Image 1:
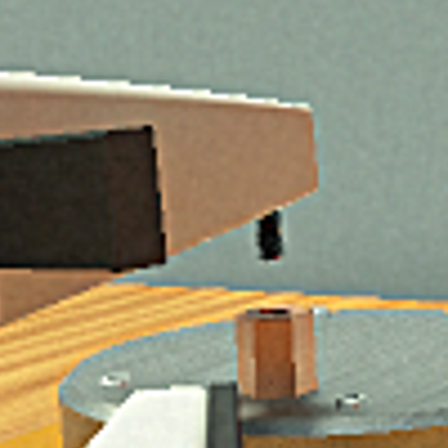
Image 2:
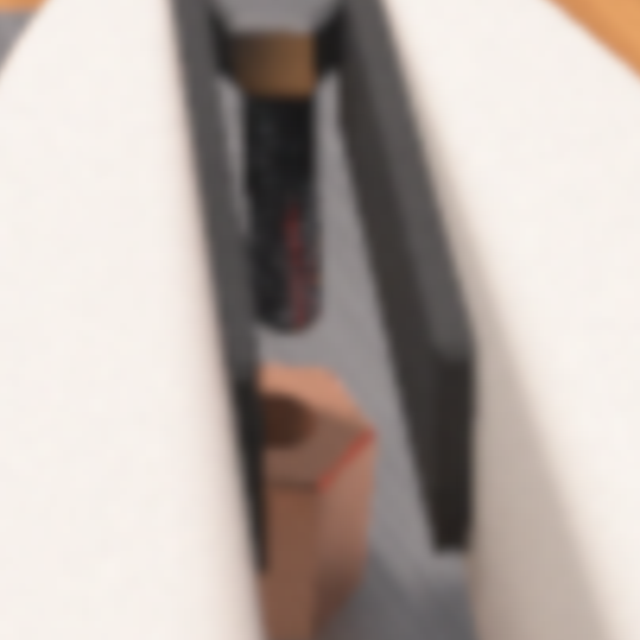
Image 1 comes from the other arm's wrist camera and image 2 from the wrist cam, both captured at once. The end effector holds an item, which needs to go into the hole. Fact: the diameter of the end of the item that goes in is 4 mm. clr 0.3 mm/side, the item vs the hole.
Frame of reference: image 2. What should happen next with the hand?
Swing the item's top 4.2° right, pivoting on its leading end. Then push it straight in.
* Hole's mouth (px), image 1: (273, 311)
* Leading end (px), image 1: (271, 259)
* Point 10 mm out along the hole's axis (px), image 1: (269, 239)
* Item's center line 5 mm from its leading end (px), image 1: (268, 223)
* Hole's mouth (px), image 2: (274, 420)
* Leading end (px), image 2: (285, 313)
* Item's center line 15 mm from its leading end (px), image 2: (278, 69)
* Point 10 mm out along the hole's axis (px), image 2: (284, 270)
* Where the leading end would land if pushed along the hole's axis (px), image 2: (278, 420)
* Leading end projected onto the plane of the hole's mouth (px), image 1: (274, 311)
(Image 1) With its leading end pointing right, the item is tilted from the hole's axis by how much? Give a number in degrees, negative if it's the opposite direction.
+2.8
